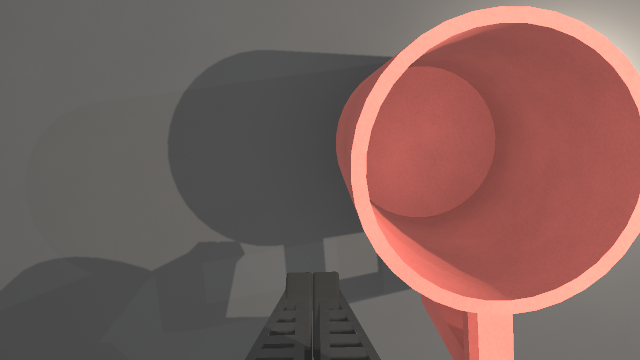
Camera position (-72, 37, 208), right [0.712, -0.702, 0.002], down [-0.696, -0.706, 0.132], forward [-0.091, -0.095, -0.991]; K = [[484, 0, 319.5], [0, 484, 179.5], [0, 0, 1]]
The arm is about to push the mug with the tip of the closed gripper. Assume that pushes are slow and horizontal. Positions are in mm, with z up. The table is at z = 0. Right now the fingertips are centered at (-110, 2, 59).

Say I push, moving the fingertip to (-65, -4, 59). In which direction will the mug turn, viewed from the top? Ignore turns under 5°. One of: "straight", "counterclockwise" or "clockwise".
straight
